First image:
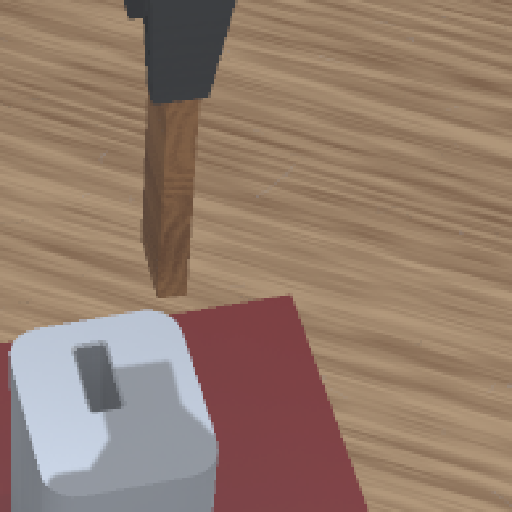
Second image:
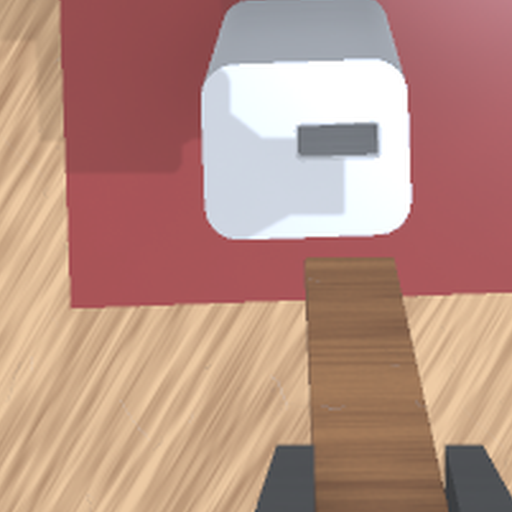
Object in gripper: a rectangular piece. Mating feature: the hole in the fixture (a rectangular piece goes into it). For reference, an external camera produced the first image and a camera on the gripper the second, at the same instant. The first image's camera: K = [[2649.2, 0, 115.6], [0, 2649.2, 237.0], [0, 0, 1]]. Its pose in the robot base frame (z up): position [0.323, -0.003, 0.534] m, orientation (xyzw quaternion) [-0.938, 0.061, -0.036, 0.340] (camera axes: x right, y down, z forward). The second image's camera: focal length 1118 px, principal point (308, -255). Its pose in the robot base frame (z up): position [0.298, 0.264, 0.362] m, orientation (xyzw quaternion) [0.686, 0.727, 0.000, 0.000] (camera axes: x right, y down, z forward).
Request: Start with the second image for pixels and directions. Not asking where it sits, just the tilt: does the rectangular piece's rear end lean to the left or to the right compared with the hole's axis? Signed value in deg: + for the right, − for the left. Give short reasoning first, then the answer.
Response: Leading end at (349, 274)
50 mm back along its center line: (376, 489)
If it were straight, that would be at (366, 490)
The difference has a component of 10.1 px to the right
At about 9.14 px/mm, that's 10.1 / 9.14 = 1.1 mm
Its rear end leans asin(1.1 / 50) = 1° that way, so its leading end points to the left
Answer: 1
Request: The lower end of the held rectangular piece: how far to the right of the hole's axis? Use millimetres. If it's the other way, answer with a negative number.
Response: 0.2
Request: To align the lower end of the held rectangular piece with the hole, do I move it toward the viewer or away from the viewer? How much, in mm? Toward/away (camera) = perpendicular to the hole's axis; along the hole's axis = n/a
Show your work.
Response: The second image: leading end at (349, 274), hole at (338, 141)
The first image: leading end at (163, 266), hole at (98, 376)
Let g be the gap along the axis, d the offset away from the second image's camera, and s the offset to the right in the second image
s ≈ 0.2 mm
In the second image it looks 19.3 mm out along the axis: 0.33 g + 0.94 d = 19.3
In the first image it looks 18.9 mm out along the axis: 0.6 g + 0.23 d + 0.76 s = 18.9
Solving: g = 27.0 mm, d = 11.0 mm
Answer: 11.0 mm toward
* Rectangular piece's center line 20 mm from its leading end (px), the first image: (168, 186)
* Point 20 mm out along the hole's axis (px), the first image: (100, 305)
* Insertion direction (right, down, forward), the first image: [-0.03, 0.64, 0.77]
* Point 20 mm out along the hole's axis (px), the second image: (341, 185)
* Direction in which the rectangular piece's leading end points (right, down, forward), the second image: [-0.02, 0.00, 1.00]
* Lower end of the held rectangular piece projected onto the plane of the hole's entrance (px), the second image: (344, 202)
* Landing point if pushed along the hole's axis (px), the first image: (157, 362)
